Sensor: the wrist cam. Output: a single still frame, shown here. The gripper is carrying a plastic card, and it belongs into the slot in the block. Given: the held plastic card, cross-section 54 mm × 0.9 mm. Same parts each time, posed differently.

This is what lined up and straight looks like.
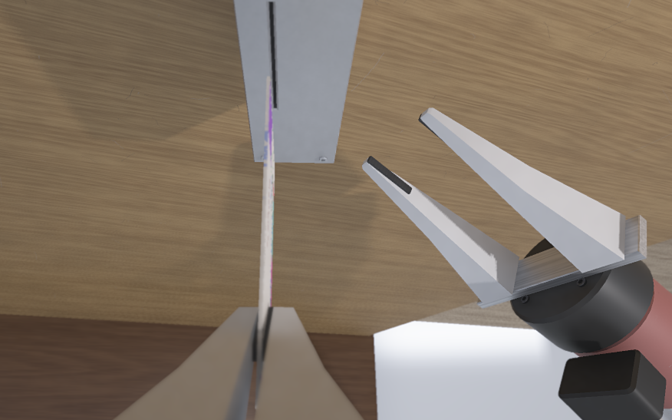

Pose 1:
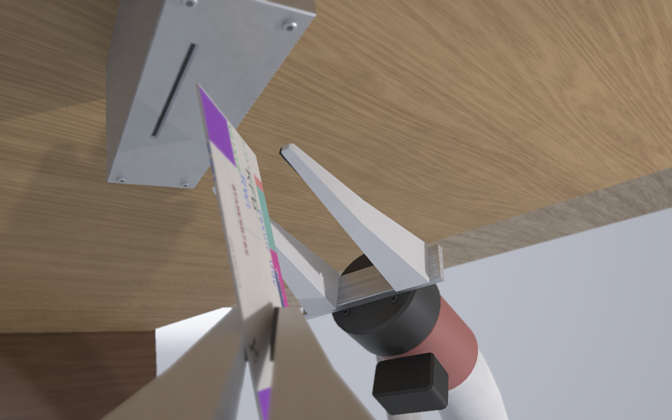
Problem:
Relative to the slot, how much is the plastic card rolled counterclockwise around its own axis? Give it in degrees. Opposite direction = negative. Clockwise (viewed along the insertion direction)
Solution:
38
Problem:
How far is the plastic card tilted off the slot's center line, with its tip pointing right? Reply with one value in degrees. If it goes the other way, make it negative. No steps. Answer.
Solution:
-6
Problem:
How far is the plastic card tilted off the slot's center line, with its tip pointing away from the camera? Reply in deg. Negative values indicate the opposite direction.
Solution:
-1
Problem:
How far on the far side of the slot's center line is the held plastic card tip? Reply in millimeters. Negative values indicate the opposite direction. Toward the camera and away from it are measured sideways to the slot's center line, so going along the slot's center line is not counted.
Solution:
-3.1
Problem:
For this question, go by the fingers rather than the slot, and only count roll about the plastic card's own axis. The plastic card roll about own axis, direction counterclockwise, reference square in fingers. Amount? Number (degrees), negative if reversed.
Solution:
13
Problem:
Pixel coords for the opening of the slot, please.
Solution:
(171, 98)
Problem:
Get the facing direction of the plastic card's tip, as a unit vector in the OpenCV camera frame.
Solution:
[-0.22, -0.94, 0.25]

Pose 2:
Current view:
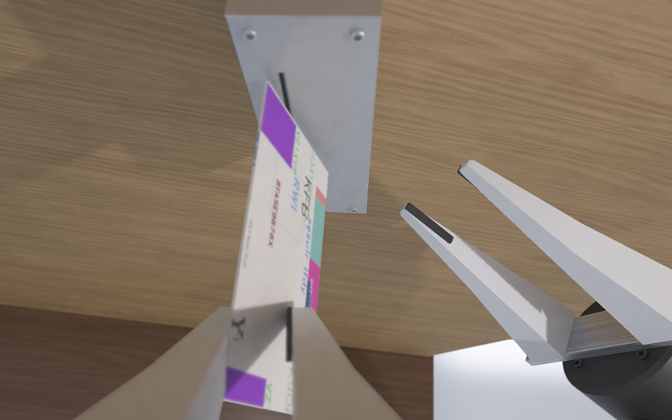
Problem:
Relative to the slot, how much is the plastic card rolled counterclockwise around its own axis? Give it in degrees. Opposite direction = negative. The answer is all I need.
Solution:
16
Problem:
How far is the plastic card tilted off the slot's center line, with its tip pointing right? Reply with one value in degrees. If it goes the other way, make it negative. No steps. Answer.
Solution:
0
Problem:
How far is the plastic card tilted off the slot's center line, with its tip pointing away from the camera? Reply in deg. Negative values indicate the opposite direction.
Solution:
2
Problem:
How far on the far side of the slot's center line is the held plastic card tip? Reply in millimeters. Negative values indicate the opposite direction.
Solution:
-0.5
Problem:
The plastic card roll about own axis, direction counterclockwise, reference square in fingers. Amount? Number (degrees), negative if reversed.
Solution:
23
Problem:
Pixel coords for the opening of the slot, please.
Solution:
(290, 127)
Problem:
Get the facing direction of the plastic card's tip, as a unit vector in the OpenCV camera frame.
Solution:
[0.09, -0.92, 0.38]

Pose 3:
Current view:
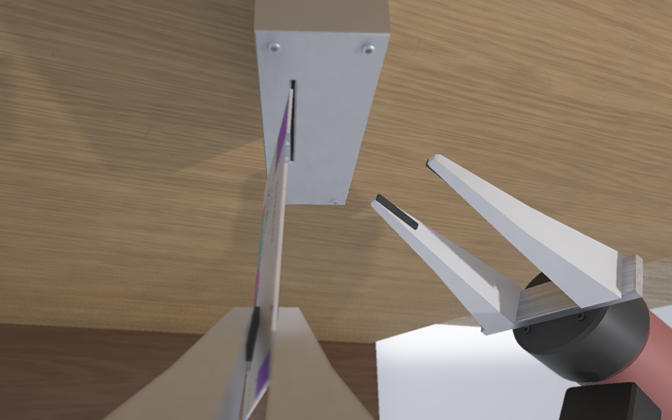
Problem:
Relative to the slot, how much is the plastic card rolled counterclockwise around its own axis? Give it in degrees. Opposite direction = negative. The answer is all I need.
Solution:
-10
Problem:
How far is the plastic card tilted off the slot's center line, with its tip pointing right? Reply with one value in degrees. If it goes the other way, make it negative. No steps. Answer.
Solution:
3
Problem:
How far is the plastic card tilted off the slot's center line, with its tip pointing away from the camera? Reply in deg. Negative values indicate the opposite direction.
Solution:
10
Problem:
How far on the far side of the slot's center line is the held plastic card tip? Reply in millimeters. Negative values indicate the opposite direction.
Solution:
-7.3
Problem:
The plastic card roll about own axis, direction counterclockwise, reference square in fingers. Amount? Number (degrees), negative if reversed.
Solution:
-10
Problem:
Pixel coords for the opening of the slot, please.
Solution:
(292, 127)
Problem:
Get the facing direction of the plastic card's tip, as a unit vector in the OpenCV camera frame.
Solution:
[0.04, -0.86, 0.51]

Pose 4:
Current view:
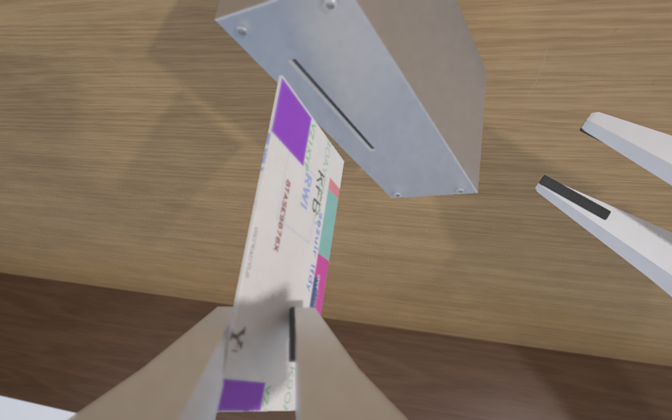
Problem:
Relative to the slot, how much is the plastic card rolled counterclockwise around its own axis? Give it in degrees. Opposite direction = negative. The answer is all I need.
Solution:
-10
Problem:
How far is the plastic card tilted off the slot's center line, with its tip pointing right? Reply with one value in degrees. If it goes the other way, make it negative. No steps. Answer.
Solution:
-1
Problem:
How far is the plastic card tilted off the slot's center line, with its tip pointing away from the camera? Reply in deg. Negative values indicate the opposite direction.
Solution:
-2
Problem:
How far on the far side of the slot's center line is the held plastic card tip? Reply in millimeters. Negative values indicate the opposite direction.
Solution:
-3.7
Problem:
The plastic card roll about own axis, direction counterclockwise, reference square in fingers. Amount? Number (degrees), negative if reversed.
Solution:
24
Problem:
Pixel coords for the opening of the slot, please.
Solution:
(337, 111)
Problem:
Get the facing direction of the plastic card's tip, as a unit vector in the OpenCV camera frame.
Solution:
[0.16, -0.95, 0.27]

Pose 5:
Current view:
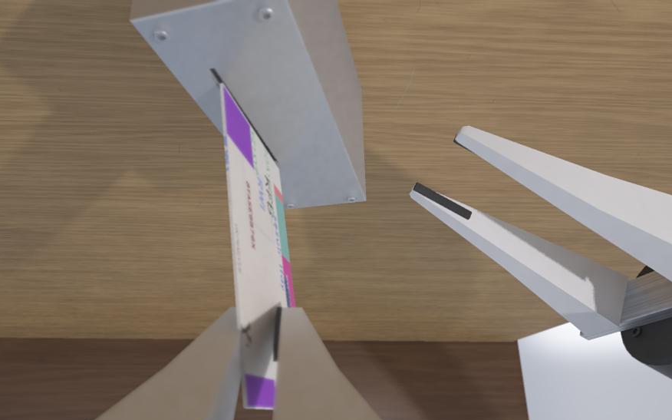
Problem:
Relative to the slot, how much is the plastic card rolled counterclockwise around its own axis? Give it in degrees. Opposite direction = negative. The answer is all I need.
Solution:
-1
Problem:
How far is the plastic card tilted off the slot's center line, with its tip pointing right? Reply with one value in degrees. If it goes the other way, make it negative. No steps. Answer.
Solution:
-7
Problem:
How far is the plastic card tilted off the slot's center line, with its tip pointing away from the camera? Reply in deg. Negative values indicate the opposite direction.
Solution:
2
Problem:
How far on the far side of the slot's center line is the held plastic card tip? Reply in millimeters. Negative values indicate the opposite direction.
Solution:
4.5
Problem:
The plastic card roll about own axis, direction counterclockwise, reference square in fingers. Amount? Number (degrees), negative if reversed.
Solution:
16
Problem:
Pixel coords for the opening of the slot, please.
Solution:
(247, 123)
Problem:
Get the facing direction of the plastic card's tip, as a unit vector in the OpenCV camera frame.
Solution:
[-0.12, -0.92, 0.38]

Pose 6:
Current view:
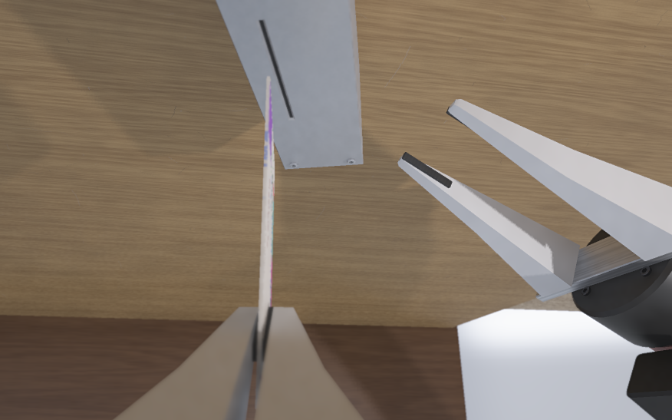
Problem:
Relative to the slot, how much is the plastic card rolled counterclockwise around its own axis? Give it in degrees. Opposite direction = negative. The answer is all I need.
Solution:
-10
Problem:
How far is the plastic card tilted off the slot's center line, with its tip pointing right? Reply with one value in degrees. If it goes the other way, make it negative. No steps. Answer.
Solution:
0
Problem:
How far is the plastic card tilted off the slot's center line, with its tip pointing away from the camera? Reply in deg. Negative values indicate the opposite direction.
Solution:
1
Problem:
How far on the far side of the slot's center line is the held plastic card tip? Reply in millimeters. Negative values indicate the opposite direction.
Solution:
-4.9
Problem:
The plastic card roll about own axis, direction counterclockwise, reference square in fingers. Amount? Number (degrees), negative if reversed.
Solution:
0
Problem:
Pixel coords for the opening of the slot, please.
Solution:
(278, 77)
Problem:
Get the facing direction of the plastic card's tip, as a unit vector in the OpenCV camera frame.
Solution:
[0.00, -0.94, 0.35]

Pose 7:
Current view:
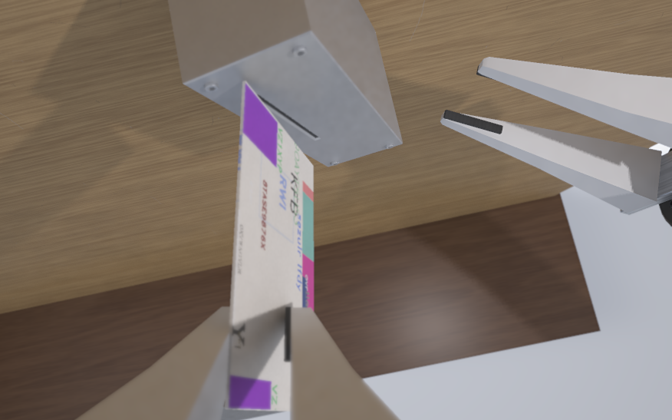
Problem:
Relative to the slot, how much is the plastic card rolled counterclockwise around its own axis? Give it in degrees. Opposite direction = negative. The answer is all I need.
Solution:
-2
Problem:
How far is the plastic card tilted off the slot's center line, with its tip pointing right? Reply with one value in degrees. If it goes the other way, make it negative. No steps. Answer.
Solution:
11
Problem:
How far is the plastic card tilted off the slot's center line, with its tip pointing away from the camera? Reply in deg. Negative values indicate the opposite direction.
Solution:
12
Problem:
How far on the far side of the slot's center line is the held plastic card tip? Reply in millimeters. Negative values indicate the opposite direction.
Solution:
-12.7
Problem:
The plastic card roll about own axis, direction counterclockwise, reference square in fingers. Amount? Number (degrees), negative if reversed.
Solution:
23
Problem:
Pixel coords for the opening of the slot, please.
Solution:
(290, 120)
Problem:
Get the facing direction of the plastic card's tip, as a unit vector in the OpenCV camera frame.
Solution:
[0.00, -0.94, 0.35]
